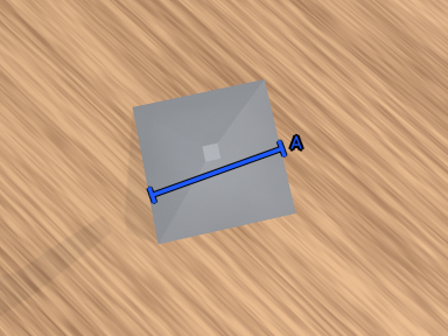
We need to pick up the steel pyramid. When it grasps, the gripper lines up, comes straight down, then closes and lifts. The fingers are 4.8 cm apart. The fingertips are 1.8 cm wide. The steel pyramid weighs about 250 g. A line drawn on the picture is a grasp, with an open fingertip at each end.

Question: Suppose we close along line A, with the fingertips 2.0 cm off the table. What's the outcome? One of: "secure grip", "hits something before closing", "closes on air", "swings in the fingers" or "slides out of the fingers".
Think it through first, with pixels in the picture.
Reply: Open fingertips: (151, 195) and (281, 148)
Way in: clear.
The fingers overlap it by 1.1 cm from their tips.
They meet a corner or a slope.
That's too steep for friction to hold.
Answer: slides out of the fingers
